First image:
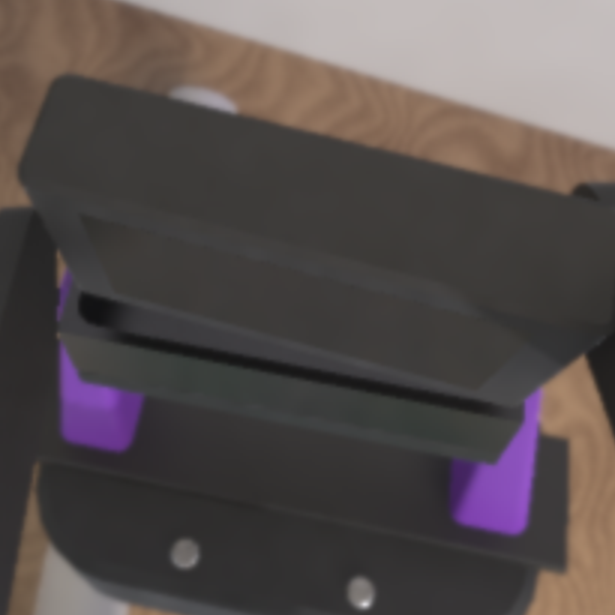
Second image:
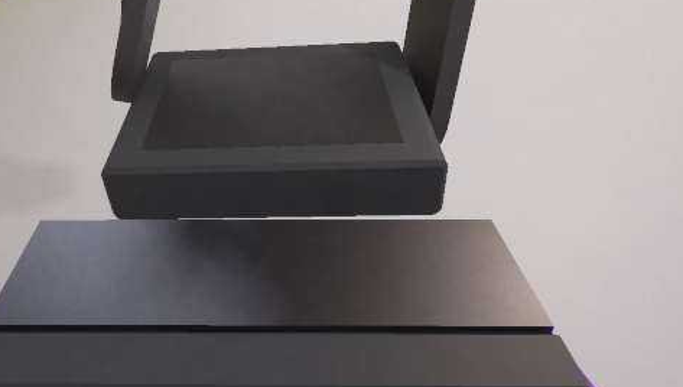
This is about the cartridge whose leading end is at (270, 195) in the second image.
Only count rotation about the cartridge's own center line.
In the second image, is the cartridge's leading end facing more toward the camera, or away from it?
toward
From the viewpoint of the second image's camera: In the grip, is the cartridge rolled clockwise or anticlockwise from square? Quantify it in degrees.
anticlockwise, 17 deg
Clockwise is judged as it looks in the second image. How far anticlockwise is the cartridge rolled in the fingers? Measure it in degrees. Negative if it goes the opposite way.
+17
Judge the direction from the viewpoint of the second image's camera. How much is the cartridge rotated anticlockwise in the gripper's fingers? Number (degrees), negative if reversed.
+17
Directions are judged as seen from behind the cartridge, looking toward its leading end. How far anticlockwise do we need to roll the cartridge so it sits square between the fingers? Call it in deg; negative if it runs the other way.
+17
